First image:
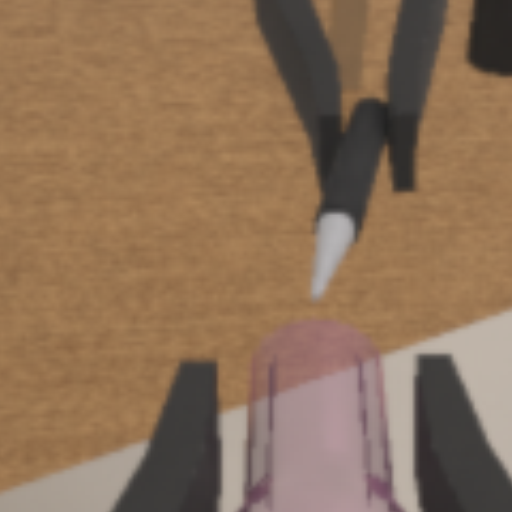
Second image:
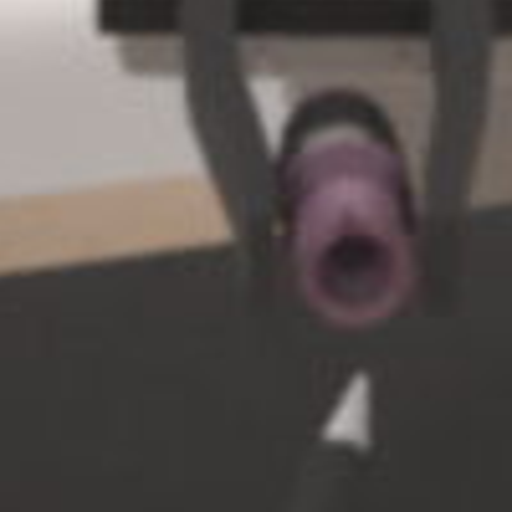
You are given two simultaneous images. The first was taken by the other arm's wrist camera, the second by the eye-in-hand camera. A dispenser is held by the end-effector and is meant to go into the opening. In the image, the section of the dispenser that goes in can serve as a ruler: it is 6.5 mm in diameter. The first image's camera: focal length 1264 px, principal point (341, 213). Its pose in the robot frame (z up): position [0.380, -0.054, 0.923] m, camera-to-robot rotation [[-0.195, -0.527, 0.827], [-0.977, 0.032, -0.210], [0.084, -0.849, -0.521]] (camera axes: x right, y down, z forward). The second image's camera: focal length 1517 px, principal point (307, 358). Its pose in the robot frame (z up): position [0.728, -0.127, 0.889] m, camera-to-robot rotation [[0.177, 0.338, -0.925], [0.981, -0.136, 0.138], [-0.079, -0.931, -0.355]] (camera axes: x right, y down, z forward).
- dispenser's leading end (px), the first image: (314, 298)
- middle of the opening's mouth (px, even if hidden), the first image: (316, 372)
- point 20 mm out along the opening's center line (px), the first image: (314, 284)
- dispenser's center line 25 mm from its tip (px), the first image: (337, 224)
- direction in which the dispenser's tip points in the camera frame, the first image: [-0.14, 0.44, -0.89]
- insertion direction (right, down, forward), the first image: [0.03, 0.53, -0.84]
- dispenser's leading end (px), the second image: (362, 379)
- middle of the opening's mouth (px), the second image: (355, 271)
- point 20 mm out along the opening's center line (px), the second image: (361, 311)
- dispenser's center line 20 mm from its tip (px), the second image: (342, 449)
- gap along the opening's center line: 27.0 mm
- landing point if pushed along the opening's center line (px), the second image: (354, 317)
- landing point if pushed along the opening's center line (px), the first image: (317, 416)
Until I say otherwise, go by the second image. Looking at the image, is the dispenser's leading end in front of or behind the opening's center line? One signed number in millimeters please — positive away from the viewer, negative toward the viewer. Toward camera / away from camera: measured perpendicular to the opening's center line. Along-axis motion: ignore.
7.5
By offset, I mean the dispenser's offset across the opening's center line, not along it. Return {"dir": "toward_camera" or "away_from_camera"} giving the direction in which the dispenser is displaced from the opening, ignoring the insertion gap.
{"dir": "away_from_camera"}
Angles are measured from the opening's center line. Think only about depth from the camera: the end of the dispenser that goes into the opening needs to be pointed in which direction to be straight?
Away from the camera
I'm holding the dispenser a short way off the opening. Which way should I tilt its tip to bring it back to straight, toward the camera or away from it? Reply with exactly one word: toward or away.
away
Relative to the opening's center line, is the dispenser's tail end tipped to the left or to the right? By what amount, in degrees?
10° left
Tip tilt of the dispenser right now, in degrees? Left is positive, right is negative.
-10°
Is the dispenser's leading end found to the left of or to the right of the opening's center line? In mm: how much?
1.2 mm left
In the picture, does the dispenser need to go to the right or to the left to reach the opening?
It needs to go to the right.
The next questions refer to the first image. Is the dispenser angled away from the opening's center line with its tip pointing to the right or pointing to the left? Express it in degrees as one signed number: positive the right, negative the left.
-10
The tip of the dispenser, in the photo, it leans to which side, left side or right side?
left
